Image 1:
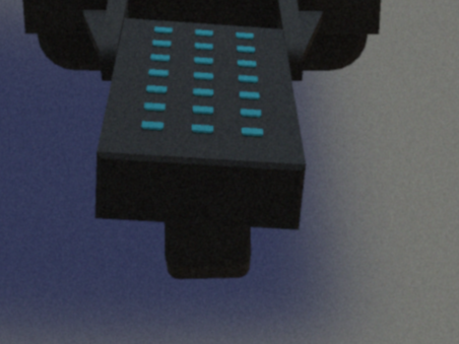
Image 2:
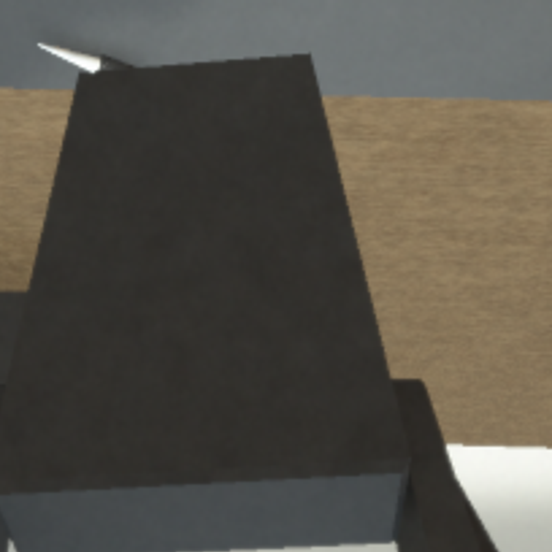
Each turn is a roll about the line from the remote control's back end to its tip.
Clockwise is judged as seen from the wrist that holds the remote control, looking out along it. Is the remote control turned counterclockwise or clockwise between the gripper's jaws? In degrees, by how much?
counterclockwise, 4°

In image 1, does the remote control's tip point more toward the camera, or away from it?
toward

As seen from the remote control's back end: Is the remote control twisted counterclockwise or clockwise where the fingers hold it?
counterclockwise

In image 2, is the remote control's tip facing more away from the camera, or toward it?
away
